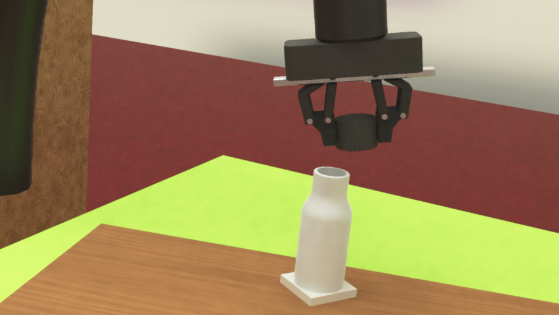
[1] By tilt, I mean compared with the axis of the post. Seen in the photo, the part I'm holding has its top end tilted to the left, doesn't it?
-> Yes
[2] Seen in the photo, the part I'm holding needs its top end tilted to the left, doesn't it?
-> No
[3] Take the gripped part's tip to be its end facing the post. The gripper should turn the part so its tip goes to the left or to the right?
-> So the tip goes to the left.
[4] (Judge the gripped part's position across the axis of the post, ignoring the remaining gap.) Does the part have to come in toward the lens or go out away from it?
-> in
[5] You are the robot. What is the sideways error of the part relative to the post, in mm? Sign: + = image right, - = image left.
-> +18 mm
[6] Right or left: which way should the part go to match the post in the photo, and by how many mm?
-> Left, 18 mm
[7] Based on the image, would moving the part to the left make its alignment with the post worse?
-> No
